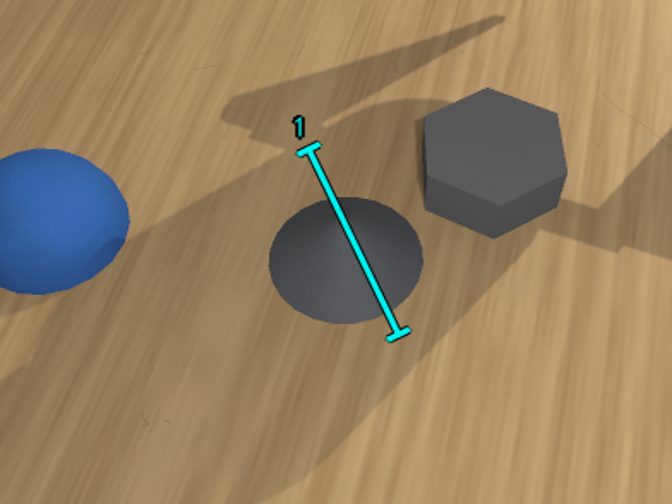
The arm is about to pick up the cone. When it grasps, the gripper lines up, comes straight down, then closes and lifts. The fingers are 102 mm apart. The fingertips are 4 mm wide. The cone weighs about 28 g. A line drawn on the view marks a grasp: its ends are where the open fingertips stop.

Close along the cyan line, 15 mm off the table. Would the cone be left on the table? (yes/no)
yes
